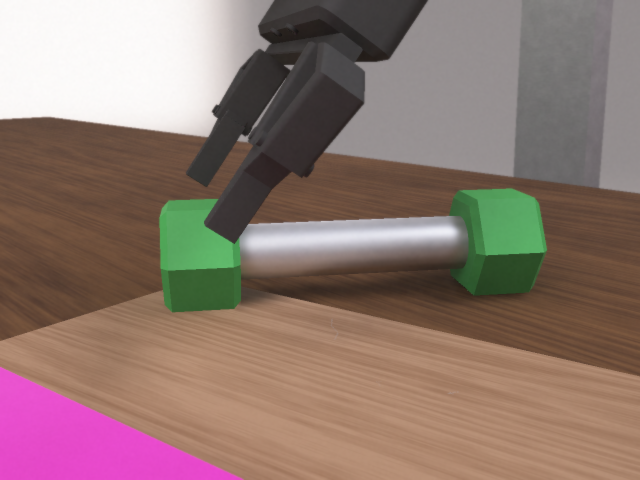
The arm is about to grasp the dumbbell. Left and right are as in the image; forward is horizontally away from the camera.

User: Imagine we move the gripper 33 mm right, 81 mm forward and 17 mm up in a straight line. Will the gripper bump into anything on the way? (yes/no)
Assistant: no
